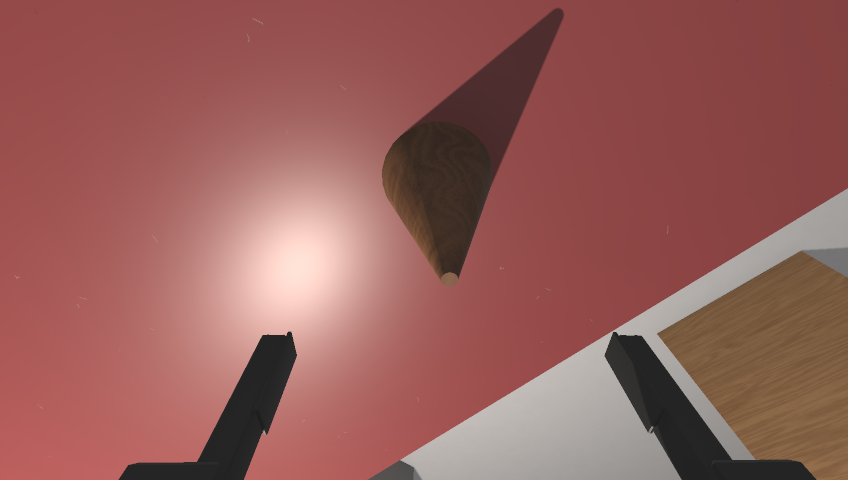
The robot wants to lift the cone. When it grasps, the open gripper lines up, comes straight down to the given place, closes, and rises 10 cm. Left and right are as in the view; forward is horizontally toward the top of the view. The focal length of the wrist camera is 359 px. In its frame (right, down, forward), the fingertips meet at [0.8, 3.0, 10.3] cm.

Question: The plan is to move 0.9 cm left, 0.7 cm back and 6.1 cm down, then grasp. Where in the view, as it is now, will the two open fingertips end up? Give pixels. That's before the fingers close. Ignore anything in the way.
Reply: [318, 251] and [521, 252]

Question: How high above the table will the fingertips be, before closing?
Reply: 10.0 cm

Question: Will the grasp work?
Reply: Yes.
